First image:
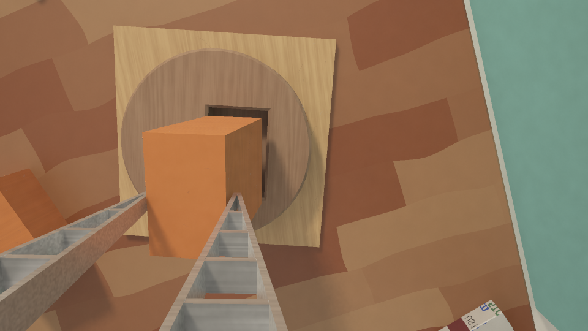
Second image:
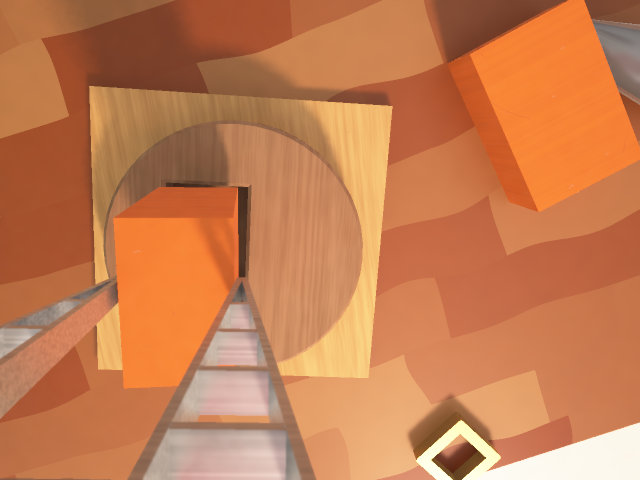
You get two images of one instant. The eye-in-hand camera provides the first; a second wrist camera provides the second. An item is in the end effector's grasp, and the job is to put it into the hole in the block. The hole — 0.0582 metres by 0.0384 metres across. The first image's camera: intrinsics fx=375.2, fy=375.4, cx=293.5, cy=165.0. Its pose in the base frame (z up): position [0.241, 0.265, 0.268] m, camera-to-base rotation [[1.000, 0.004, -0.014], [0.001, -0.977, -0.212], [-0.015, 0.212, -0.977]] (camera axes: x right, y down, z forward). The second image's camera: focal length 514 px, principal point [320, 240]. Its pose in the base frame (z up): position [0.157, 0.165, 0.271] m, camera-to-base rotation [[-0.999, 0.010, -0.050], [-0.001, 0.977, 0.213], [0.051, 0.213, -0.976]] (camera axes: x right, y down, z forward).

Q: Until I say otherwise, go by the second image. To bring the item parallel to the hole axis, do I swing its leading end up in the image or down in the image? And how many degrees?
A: 0 degrees
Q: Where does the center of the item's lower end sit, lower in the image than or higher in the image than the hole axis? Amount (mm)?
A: 2 mm higher
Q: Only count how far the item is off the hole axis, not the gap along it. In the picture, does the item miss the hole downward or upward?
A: It misses upward in the picture.
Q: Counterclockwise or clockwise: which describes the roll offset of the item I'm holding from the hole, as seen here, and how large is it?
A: Counterclockwise, 2°.
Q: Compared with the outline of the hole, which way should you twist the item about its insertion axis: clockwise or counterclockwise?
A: Twist it clockwise.
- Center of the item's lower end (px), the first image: [234, 160]
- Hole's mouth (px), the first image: [236, 154]
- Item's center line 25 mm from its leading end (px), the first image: [223, 169]
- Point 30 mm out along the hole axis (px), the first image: [228, 163]
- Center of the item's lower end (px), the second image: [200, 246]
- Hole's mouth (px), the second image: [205, 245]
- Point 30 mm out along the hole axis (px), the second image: [193, 261]
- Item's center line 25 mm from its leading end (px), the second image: [194, 260]
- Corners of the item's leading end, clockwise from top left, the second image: [158, 187], [237, 187], [238, 301], [163, 303]
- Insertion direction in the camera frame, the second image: [-0.05, -0.21, 0.98]
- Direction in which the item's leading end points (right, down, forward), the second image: [-0.14, -0.21, 0.97]
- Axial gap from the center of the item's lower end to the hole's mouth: 11 mm
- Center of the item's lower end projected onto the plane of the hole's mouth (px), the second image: [204, 241]
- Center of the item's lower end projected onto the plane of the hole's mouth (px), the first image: [237, 157]
